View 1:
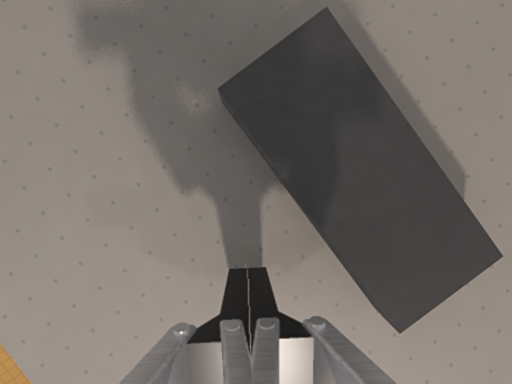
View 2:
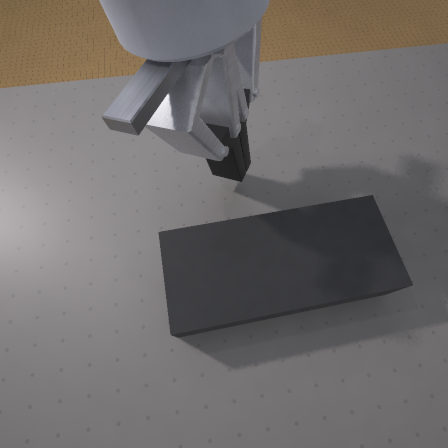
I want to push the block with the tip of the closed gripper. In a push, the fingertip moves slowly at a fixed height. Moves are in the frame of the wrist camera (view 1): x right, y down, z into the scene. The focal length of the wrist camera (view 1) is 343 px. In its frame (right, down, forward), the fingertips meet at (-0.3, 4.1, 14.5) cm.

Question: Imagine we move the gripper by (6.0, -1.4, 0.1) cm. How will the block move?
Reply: It slides, and turns counterclockwise by about 25° (seen from above).

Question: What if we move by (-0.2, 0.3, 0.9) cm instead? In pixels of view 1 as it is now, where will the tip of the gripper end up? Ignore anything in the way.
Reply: (245, 290)

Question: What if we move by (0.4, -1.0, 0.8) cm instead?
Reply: (256, 262)

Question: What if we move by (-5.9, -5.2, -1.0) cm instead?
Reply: (98, 164)

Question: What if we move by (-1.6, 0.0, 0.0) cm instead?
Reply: (210, 289)

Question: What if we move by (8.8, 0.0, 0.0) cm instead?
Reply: (458, 289)
